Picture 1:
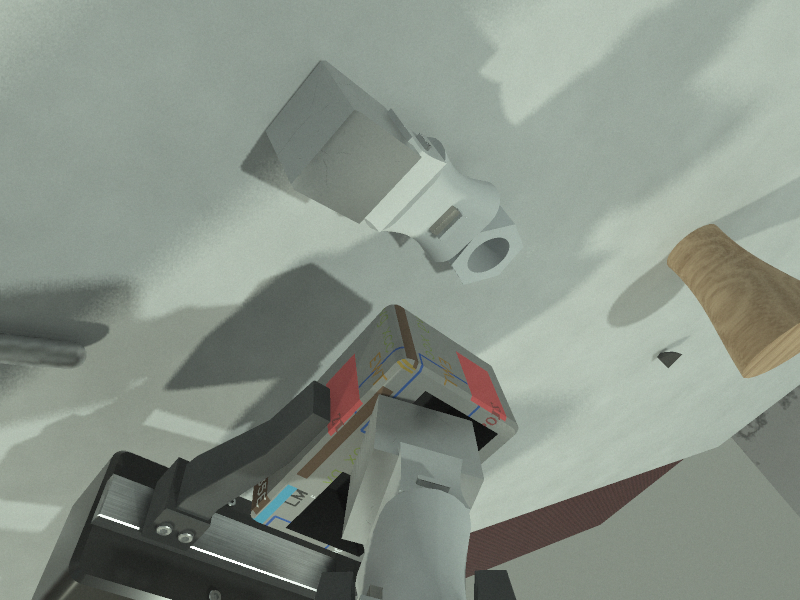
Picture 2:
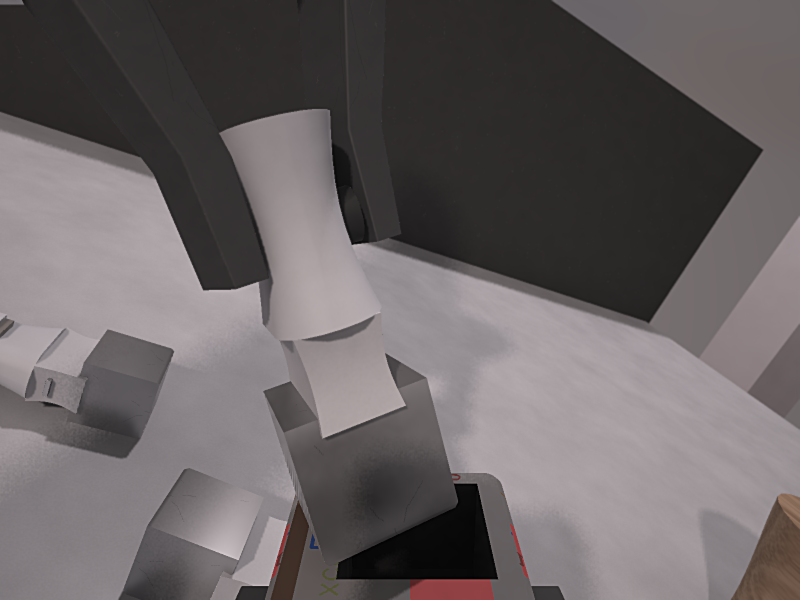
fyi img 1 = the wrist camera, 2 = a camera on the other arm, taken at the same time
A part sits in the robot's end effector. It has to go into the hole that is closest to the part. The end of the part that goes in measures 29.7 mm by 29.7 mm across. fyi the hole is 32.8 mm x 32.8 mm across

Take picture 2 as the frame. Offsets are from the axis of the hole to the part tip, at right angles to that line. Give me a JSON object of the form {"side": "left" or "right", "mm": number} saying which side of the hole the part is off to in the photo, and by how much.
{"side": "left", "mm": 9.5}
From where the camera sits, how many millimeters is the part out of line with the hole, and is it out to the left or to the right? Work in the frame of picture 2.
9.5 mm, to the left
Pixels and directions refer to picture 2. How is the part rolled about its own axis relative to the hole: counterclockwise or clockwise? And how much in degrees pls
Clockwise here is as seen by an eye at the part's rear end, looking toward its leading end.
counterclockwise, 22°
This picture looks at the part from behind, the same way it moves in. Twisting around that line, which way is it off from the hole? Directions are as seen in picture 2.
Counterclockwise.
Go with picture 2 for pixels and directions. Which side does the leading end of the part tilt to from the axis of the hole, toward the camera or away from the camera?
toward
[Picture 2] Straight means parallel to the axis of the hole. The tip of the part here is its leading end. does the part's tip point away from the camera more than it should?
no
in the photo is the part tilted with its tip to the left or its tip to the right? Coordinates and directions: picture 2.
right
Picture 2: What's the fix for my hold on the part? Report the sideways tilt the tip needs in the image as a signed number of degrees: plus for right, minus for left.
-14°
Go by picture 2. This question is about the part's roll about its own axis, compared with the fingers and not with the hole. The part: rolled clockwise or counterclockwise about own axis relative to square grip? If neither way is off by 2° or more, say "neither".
clockwise
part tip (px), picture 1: [410, 445]
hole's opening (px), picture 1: [429, 444]
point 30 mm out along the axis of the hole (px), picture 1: [448, 522]
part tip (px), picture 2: [373, 505]
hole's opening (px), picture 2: [415, 525]
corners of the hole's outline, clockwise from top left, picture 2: [349, 483], [477, 483], [498, 579], [336, 579]
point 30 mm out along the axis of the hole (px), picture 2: [416, 407]
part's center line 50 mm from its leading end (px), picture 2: [313, 296]
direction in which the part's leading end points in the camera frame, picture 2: [0.24, 0.95, 0.20]
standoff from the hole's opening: 5.4 mm
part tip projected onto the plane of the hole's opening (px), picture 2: [373, 525]
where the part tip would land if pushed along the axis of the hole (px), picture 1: [407, 432]
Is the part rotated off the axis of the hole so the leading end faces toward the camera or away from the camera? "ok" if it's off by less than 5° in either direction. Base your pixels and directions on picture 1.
away
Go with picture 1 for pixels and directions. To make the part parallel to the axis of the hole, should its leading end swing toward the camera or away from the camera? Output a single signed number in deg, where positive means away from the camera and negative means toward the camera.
-14
